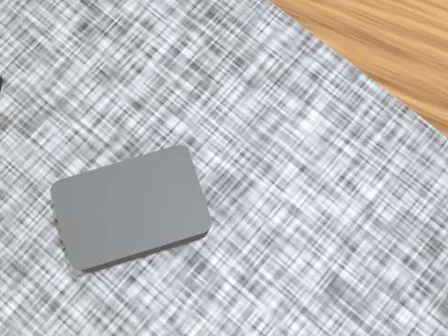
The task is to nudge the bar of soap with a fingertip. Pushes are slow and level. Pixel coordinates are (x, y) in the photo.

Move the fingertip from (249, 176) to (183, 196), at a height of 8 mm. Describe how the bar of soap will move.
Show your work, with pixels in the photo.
In the photo, it goes mostly left.
The center of mass is at (132, 210).
The push's line passes through the center of mass.
Pushing left, through the center of mass, slides it with almost no turn.
Answer: It slides along with almost no turn.
